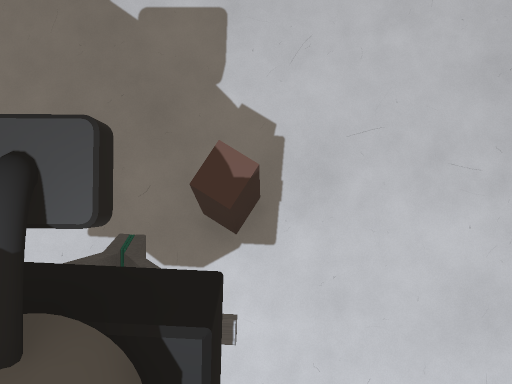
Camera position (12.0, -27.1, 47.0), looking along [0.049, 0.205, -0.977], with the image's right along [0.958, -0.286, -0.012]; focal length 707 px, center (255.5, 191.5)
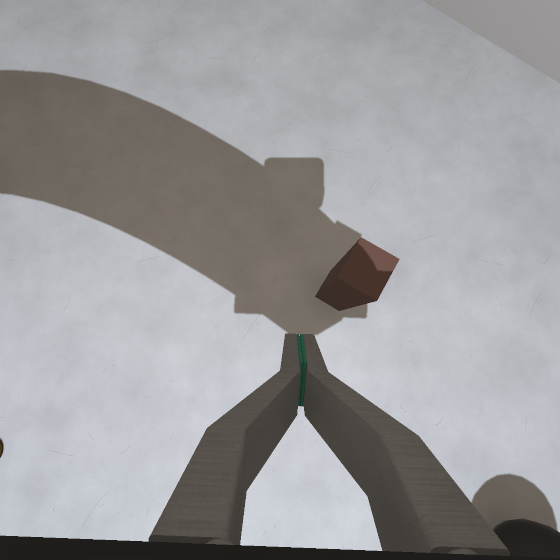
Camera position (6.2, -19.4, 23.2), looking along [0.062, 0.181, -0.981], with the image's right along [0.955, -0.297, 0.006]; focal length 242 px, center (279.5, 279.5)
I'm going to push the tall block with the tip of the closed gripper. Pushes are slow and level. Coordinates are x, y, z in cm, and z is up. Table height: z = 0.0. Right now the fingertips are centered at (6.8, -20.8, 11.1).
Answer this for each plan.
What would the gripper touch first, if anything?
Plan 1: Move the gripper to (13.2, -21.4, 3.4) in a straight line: Nothing
